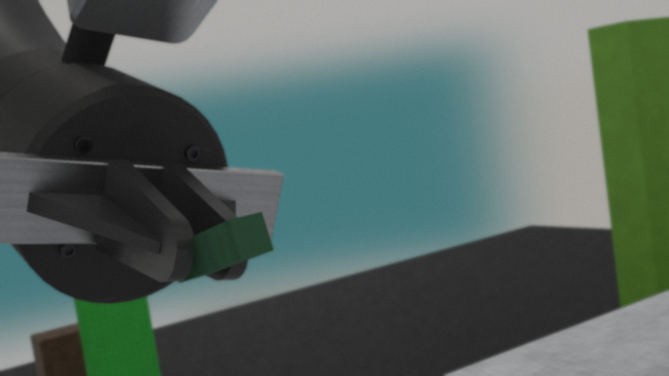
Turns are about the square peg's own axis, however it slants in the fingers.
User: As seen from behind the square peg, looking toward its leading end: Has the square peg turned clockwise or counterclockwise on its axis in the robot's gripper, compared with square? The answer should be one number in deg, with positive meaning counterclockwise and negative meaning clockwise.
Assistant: -13
